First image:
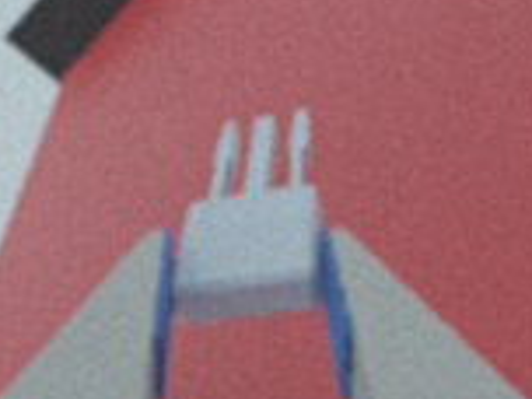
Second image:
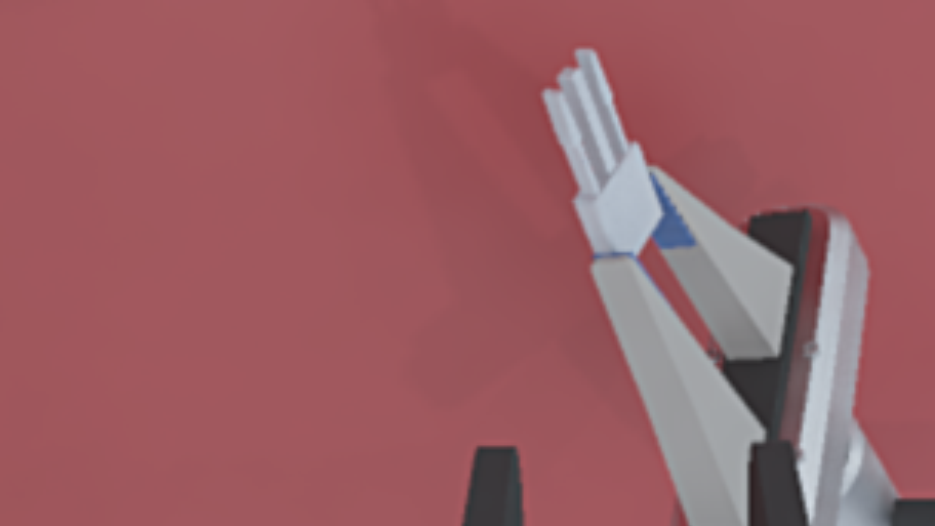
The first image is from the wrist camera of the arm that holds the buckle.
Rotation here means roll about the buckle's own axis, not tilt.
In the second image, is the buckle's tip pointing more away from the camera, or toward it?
Toward

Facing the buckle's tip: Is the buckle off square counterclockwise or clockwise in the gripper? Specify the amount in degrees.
Clockwise, 14°

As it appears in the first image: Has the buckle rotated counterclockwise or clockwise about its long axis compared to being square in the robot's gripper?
Counterclockwise

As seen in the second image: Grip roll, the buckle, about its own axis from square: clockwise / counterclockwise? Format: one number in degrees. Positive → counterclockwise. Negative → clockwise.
-14
